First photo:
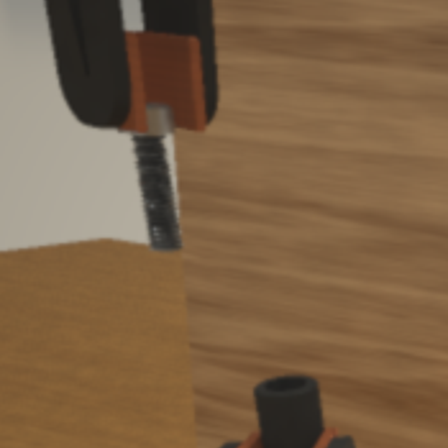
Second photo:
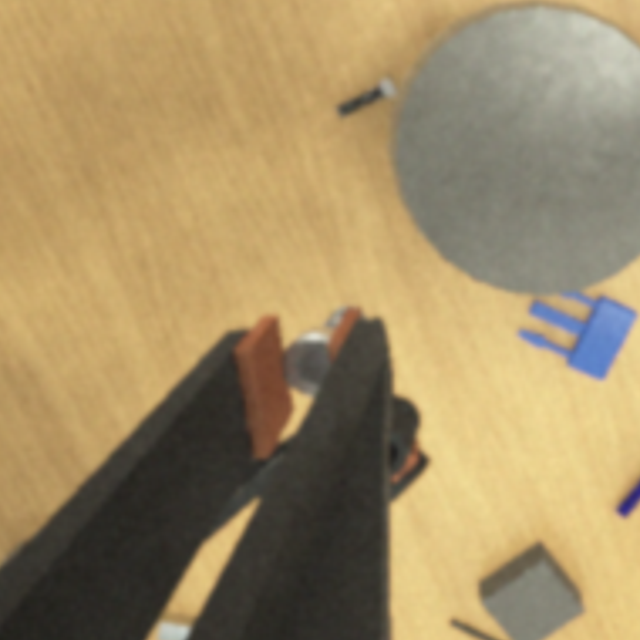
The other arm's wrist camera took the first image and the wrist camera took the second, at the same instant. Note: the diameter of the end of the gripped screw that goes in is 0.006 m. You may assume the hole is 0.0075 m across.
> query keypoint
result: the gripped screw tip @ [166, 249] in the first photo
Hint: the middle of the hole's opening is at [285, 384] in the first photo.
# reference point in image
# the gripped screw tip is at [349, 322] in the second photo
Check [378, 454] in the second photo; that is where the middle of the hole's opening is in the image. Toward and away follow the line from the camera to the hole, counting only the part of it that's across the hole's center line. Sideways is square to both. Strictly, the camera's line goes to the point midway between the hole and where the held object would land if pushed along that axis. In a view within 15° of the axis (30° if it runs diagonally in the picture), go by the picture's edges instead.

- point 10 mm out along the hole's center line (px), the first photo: [277, 330]
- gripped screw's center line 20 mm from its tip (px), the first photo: [148, 136]
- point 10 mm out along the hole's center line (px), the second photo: [369, 472]
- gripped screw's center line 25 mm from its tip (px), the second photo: [315, 366]
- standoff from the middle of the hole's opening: 21.5 mm
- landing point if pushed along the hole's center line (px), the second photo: [371, 300]
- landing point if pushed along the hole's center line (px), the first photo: [188, 357]
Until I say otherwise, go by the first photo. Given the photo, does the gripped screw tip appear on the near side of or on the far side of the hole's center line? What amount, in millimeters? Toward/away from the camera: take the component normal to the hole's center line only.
far side, 25.3 mm
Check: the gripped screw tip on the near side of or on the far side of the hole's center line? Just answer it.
far side
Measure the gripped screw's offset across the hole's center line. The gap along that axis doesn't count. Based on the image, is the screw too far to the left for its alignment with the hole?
Yes
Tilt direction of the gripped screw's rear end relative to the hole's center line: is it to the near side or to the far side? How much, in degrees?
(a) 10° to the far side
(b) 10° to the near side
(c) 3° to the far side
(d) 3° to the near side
d
